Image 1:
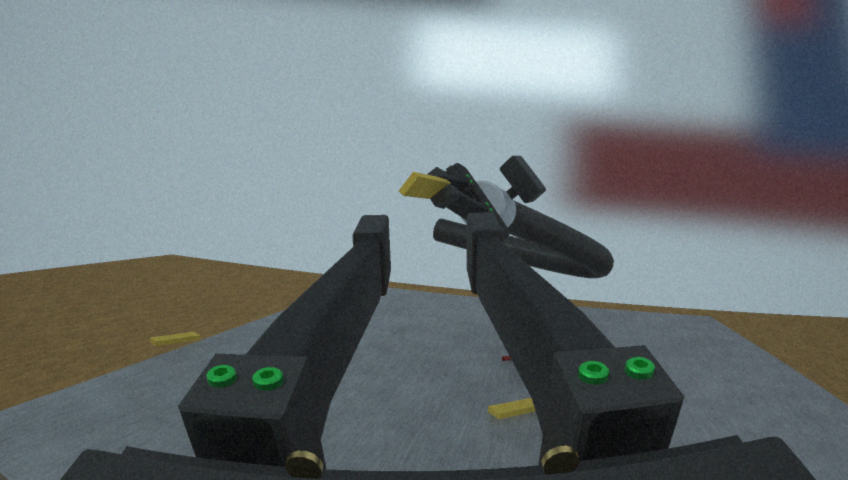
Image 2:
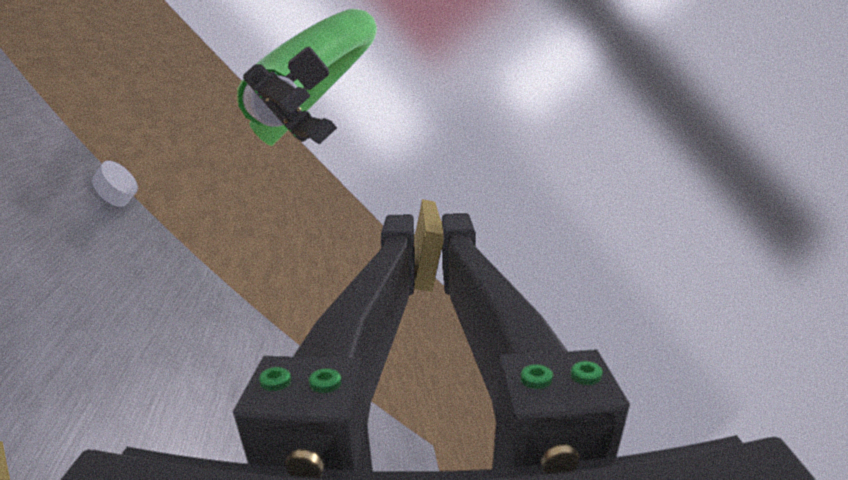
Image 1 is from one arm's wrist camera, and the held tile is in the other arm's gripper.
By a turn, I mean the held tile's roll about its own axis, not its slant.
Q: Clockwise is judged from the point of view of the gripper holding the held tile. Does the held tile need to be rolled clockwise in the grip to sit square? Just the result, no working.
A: no
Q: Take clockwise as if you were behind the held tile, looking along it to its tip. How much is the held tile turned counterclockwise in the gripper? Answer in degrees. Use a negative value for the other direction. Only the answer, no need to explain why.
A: -13
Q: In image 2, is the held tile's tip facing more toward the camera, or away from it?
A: away
